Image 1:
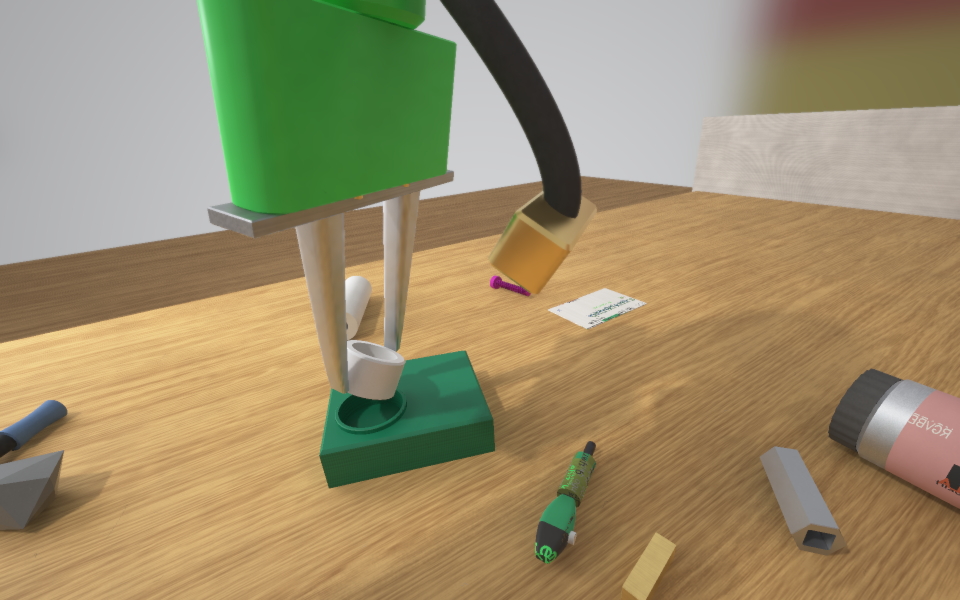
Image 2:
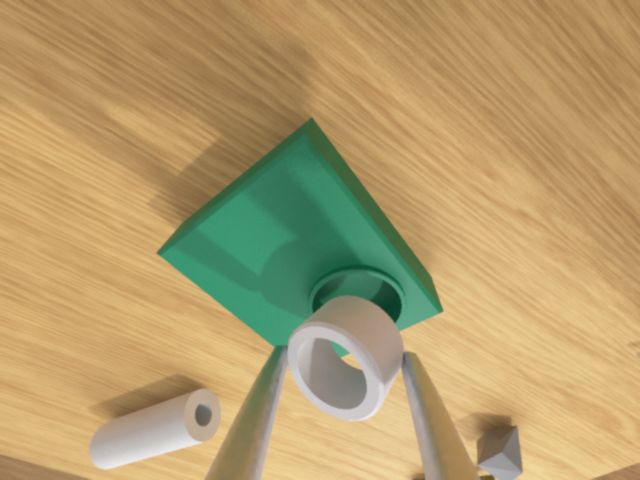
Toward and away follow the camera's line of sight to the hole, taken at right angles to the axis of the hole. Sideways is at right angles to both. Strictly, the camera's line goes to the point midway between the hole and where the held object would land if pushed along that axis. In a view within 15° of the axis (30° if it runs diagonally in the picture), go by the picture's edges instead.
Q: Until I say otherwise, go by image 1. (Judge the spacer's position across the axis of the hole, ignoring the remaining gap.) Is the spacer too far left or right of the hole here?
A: left
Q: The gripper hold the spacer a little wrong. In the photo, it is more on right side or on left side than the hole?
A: Left side
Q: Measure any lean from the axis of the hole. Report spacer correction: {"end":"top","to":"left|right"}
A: {"end":"top","to":"left"}
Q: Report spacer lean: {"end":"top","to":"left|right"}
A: {"end":"top","to":"right"}
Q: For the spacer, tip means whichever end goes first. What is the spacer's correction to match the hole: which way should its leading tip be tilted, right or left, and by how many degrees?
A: Right, 28.7 degrees
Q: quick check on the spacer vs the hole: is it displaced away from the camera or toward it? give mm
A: away from the camera, 2 mm
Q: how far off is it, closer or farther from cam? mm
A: farther, 2 mm
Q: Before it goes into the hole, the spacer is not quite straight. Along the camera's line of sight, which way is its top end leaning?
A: Away from the camera
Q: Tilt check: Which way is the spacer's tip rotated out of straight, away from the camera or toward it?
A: The tip is rotated 11.2° toward the camera.
